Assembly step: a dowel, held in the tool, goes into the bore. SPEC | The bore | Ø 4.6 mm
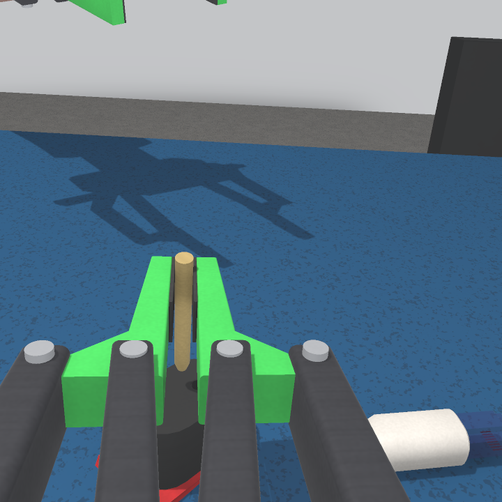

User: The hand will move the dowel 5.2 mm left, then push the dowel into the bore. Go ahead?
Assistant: Not yet. That move goes the wrong way. Swing the dowel's rear end 15° away from the camera, pivoting on its tip. Shift the dowel 5.2 mm right. Then push it straight in.

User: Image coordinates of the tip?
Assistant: (181, 367)

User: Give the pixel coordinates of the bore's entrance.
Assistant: (199, 384)

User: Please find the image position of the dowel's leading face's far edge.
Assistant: (182, 363)

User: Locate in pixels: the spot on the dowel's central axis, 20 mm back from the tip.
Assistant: (182, 319)

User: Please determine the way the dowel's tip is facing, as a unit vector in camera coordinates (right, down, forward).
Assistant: [-0.10, 0.77, 0.63]

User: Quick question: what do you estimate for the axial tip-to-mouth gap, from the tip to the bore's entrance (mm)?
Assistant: 6.4

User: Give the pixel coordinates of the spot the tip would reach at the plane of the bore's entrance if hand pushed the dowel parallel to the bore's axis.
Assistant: (181, 384)

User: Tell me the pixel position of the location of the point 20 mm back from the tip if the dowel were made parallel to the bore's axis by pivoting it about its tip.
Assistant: (184, 307)
